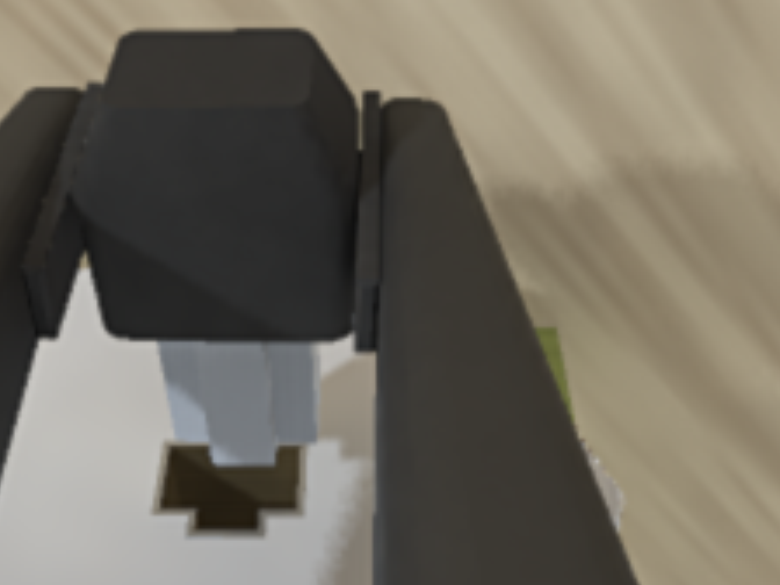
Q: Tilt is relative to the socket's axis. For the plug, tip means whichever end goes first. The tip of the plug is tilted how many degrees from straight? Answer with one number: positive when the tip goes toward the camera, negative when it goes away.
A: -2°
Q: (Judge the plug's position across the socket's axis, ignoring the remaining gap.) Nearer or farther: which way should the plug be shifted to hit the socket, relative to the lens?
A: Farther
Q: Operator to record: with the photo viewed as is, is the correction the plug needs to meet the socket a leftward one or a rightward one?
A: Leftward
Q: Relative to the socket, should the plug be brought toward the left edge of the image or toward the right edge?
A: It should be brought toward the left edge.
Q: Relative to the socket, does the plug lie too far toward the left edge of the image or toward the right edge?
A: It lies too far toward the right edge.
